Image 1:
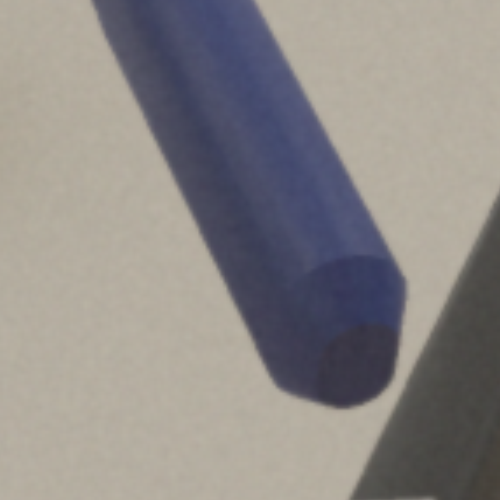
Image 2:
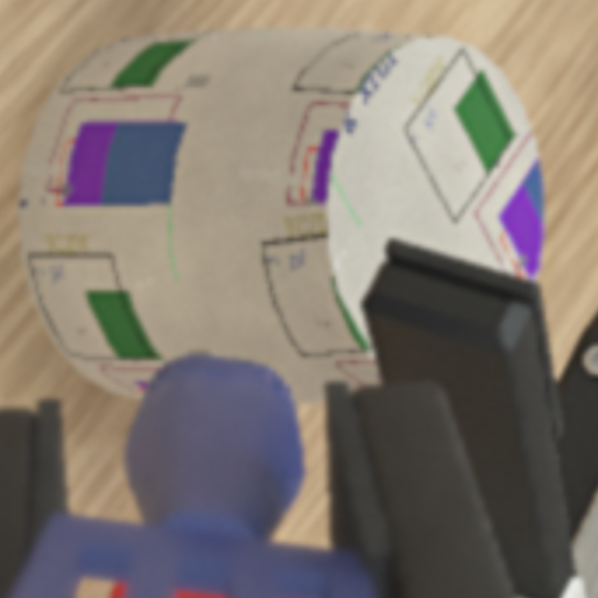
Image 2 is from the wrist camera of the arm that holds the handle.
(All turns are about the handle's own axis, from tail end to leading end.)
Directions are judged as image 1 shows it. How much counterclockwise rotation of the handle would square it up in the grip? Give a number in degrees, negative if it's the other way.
-11

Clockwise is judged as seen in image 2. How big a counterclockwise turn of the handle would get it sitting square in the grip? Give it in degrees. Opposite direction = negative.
11

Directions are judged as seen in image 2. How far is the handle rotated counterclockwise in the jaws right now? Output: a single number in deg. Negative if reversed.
-11

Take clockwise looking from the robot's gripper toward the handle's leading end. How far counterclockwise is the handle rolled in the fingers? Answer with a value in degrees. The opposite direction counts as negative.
-11
